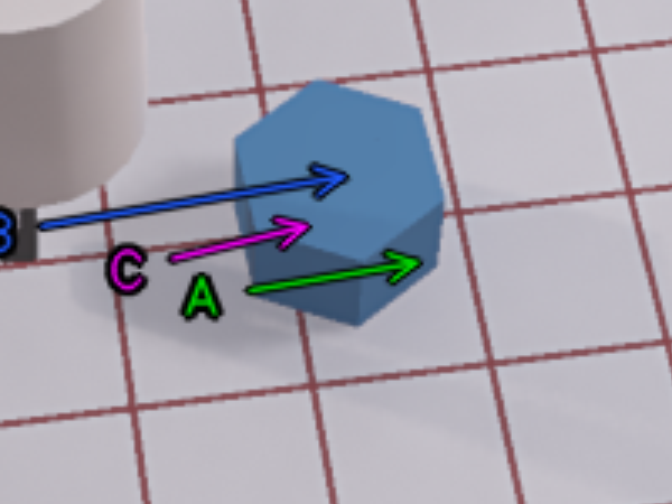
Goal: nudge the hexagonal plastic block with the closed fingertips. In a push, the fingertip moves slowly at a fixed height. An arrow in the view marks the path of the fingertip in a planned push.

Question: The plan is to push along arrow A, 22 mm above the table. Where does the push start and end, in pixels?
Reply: From (249, 290) to (415, 263)

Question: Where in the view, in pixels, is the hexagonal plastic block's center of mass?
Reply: (337, 203)

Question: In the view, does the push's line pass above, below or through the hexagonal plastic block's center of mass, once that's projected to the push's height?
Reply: Below it

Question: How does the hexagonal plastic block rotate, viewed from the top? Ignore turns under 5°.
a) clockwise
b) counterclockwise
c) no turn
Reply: b
